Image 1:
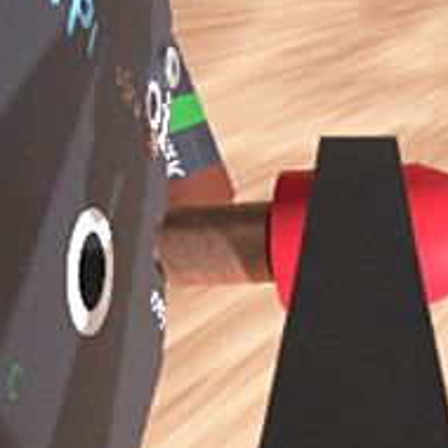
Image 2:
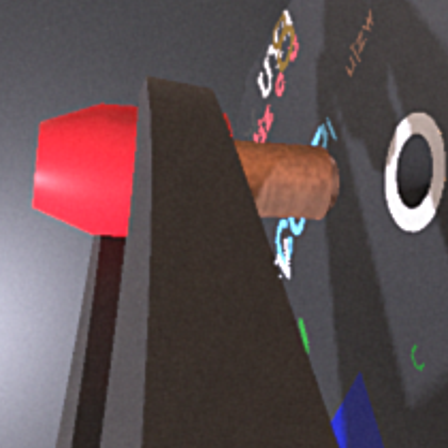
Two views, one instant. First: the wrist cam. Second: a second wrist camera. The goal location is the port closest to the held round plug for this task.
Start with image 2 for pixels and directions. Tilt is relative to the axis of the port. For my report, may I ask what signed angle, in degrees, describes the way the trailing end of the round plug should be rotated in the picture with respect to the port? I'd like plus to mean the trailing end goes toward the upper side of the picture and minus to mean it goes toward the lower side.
+3°
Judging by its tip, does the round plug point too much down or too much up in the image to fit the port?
up
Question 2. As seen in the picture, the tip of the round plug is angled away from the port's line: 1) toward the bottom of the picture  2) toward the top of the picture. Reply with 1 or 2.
2
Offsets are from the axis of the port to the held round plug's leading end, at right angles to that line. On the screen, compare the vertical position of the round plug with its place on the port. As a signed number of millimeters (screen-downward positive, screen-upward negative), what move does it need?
-3 mm
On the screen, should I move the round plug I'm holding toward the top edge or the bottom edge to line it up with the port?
top
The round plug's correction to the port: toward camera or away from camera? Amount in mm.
Toward camera, 3 mm.
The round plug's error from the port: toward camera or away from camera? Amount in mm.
Away from camera, 3 mm.
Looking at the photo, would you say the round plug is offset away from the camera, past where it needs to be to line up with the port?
Yes
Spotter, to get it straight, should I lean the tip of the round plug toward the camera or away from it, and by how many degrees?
Away from the camera, 2°
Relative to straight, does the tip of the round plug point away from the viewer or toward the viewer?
toward
